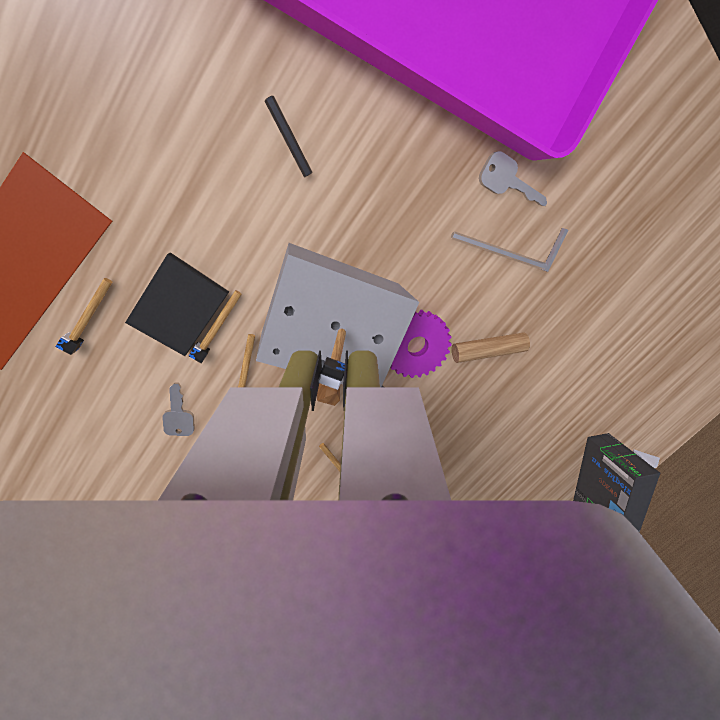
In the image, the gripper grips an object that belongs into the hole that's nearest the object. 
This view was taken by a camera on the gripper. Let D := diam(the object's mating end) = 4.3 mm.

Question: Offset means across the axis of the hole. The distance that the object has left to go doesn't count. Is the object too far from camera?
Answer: Yes
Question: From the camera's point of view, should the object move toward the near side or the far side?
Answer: Toward the near side.
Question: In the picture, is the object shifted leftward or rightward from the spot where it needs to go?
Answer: It's shifted rightward.
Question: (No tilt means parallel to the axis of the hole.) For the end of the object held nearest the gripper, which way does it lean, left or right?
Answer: left
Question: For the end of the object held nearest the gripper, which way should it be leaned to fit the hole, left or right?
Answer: right
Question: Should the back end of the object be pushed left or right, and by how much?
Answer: Right, 11.3°
